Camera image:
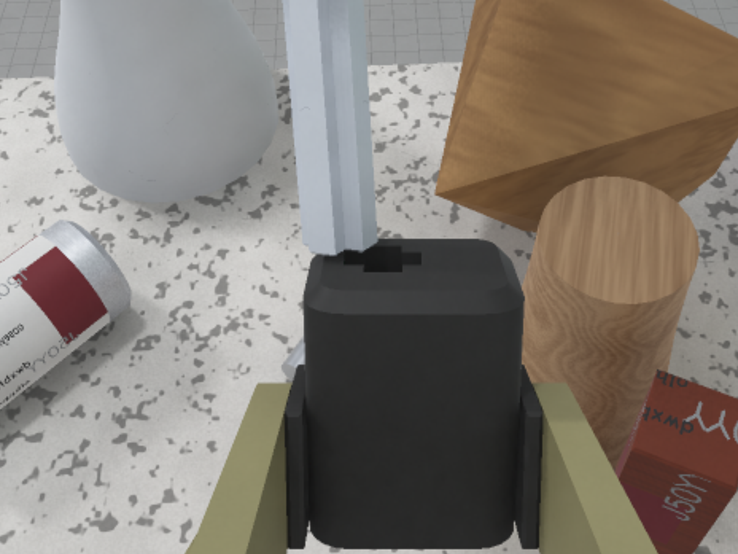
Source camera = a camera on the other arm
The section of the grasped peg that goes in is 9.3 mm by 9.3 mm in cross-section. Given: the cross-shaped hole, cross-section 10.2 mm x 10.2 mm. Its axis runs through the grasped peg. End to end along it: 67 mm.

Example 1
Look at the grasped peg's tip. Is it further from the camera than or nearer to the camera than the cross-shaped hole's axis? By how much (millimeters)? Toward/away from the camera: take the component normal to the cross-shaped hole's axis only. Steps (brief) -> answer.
Tip at [340, 245], cross-shaped hole at [383, 258]
Gap along the axis ≈ 0.9 mm
Pushed straight in, it lands at [340, 251]
Its miss has a component of 7.0 px further from the camera
Scale that way ≈ 2.56 px/mm
Offset = 7.0 / 2.56 = 2.7 mm
Final answer: Further, 2.7 mm

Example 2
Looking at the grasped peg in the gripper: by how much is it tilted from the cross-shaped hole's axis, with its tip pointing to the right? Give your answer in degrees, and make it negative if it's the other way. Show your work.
Tip at [340, 245]
30 mm back along its center line: [324, 16]
If it were straight, that would be at [336, 16]
The difference has a component of 12.7 px to the left
At about 8.05 px/mm, that's 12.7 / 8.05 = 1.6 mm
Its tail end leans asin(1.6 / 30) = 3° that way, so its tip points to the right
Final answer: 3

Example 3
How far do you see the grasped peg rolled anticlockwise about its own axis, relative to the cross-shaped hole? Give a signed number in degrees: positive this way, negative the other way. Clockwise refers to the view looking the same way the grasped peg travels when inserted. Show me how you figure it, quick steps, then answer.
Across its tip, its midline runs from [310, 242] to [370, 248]
Matched to the cross-shaped hole, that would run from [305, 247] to [374, 243]
So it's rolled about 27° clockwise
Final answer: -27
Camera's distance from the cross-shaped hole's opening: 12.6 cm
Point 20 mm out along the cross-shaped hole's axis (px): [382, 107]
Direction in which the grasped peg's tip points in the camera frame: [0.05, 0.96, 0.29]
